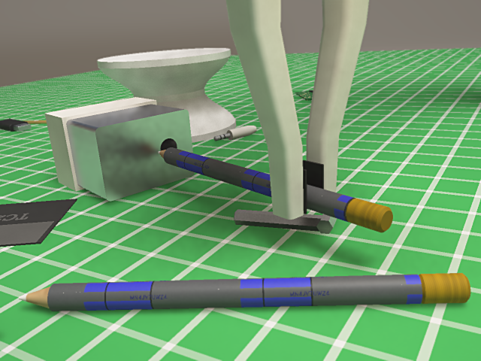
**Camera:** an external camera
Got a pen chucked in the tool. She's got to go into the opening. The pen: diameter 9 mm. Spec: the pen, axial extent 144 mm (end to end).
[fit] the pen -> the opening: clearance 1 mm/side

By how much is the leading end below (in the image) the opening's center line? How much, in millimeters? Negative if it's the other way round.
+3.7
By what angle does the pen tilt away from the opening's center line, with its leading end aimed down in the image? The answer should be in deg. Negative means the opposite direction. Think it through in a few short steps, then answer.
Leading end at [158, 152]
50 mm back along its center line: [214, 168]
If it were straight, that would be at [214, 168]
The difference has a component of 0.4 px down in the image
At about 2.11 px/mm, that's 0.4 / 2.11 = 0.2 mm
Its tail end leans asin(0.2 / 50) = 0° that way
Answer: 0
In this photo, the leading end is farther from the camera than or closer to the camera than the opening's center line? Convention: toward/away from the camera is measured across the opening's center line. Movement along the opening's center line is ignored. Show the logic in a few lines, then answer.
Leading end at [158, 152], opening at [168, 148]
Gap along the axis ≈ 0.2 mm
Pushed straight in, it lands at [158, 152]
Its miss has a component of 8.8 px closer to the camera
Scale that way ≈ 1.53 px/mm
Offset = 8.8 / 1.53 = 5.8 mm
Answer: Closer
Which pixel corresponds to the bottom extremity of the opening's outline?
[166, 157]
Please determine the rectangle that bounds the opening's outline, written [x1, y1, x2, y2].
[160, 138, 177, 157]
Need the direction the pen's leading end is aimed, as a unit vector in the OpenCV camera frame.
[-0.65, -0.20, 0.73]
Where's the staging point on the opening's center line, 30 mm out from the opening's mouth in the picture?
[200, 156]
